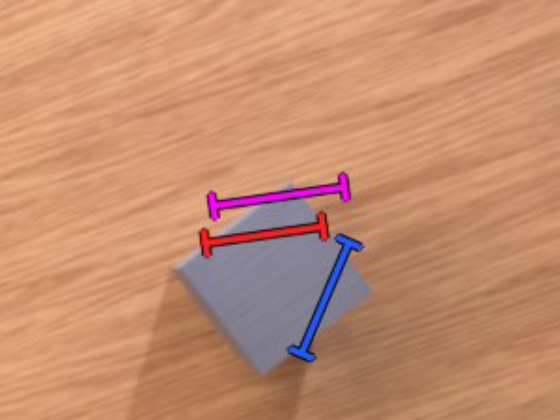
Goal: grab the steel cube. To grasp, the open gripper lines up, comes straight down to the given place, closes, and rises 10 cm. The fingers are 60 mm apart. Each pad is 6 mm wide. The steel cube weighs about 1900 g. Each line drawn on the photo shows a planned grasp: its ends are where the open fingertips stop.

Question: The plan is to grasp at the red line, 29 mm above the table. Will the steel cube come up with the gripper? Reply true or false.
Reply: false
